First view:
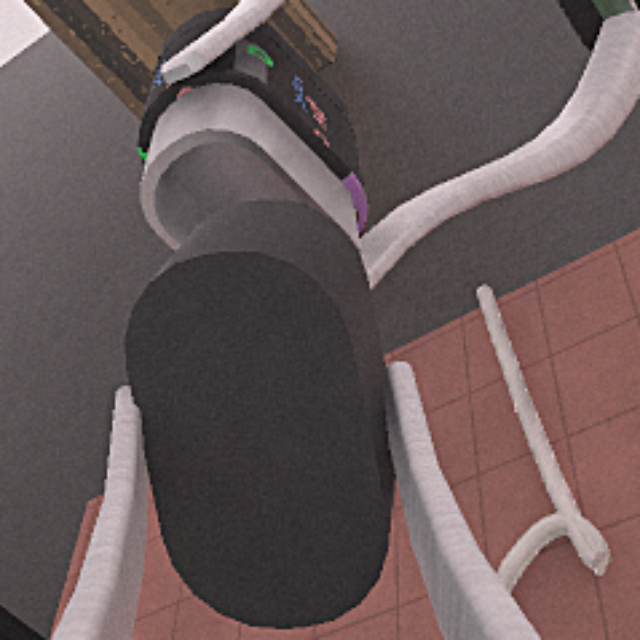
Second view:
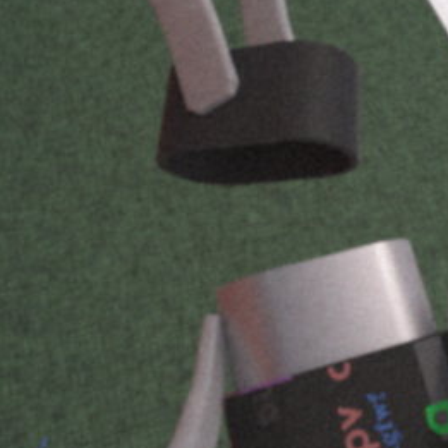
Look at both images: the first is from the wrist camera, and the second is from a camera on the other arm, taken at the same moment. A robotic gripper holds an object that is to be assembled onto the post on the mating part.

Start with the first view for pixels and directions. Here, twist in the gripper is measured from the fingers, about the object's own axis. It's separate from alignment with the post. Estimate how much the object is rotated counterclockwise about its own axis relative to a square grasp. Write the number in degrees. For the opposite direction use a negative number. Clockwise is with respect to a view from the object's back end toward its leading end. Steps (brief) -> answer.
Across its leading end, its midline runs from (190, 372) to (382, 348)
Square in the fingers, that would run from (189, 360) to (384, 361)
So it's rolled about 7° counterclockwise
Answer: 7
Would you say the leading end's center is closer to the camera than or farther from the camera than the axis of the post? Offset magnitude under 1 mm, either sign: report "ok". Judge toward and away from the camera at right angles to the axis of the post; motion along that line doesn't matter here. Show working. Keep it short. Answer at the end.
The first view: leading end at (285, 360), post at (253, 234)
The second view: leading end at (256, 164), post at (314, 268)
Let g be the gap along the axis, d the offset away from the first view's camera, and s the offset to the right in the first view
s ≈ 4.6 mm
In the first view it looks 17.4 mm out along the axis: 0.51 g + 0.86 d - 0.02 s = 17.4
In the second view it looks 25.1 mm out along the axis: 0.99 g - 0.07 d + 0.12 s = 25.1
Solving: g = 25.2 mm, d = 5.4 mm
Answer: Farther
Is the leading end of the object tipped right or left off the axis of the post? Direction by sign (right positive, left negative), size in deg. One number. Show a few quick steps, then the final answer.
Leading end at (285, 360)
20 mm back along its center line: (258, 431)
If it were straight, that would be at (288, 465)
The difference has a component of 29.7 px left
At about 8.1 px/mm, that's 29.7 / 8.1 = 3.7 mm
Its back end leans asin(3.7 / 20) = 11° that way, so its leading end points right
Answer: 11
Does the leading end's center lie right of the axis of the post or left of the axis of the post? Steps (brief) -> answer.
Leading end at (285, 360), post at (253, 234)
Gap along the axis ≈ 25.2 mm
Pushed straight on, it lands at (281, 263)
Its miss has a component of 27.9 px right
Scale that way ≈ 6.03 px/mm
Offset = 27.9 / 6.03 = 4.6 mm
Answer: Right
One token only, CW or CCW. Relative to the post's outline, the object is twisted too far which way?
CW
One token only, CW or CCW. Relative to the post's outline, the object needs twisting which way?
CCW
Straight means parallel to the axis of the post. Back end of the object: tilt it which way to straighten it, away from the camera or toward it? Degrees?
Away from the camera, 13°
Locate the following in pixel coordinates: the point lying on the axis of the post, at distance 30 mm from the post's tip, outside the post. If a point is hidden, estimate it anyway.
(251, 350)
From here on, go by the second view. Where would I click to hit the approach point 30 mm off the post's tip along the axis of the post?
(281, 139)
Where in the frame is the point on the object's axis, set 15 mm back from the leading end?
(261, 104)
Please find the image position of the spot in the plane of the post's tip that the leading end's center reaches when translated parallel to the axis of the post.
(282, 276)
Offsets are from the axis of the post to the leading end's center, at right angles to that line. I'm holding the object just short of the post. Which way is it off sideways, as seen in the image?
Left.
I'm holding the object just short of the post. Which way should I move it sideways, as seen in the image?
Right.
